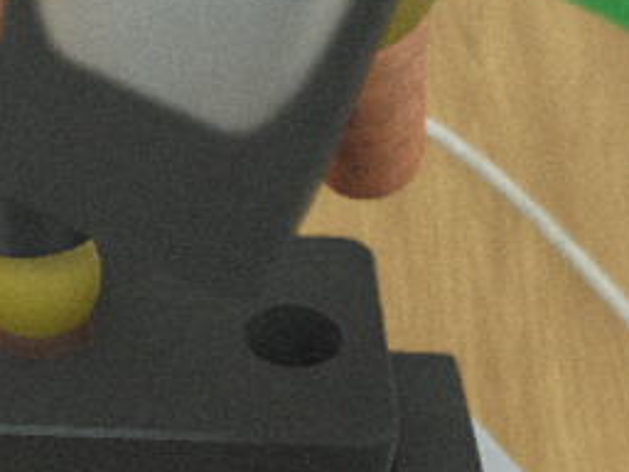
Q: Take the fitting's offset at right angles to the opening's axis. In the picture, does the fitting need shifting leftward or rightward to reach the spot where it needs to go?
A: It needs shifting leftward.
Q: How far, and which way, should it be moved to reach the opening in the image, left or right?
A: 4.4 mm left
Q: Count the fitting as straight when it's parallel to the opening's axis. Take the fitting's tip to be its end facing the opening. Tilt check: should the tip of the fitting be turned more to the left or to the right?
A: left
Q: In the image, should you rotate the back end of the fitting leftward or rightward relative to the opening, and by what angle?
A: Rightward, 7°
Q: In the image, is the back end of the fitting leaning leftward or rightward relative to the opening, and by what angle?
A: Leftward, 7°
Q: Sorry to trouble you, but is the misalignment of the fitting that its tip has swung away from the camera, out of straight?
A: Yes
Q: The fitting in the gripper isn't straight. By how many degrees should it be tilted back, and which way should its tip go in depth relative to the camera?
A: 31°, tip toward the camera
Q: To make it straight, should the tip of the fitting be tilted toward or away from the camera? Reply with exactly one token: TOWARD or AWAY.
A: TOWARD
